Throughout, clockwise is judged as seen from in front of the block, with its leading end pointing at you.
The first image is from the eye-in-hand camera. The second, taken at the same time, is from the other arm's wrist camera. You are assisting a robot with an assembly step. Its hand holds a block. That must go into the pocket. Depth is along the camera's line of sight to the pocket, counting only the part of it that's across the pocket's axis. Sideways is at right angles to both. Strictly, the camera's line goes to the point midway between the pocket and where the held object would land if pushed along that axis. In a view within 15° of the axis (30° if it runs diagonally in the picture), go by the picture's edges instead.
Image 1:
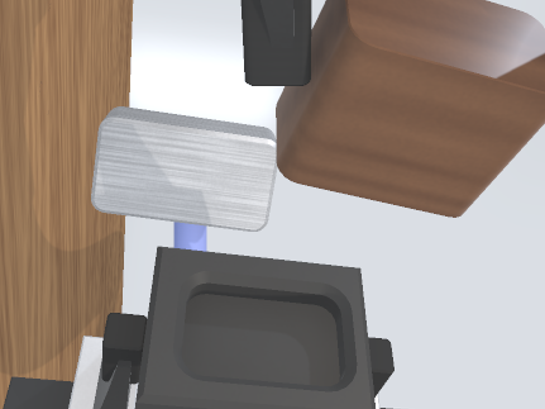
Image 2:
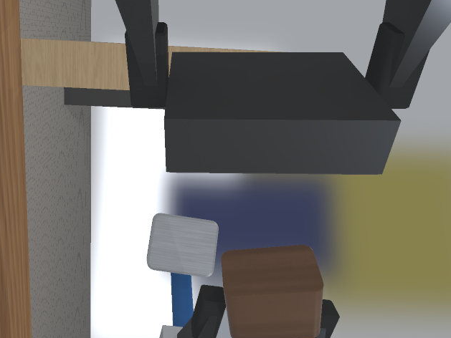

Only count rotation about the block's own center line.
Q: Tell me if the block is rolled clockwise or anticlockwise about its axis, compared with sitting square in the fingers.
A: clockwise

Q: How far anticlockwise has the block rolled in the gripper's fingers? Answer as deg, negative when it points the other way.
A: -2
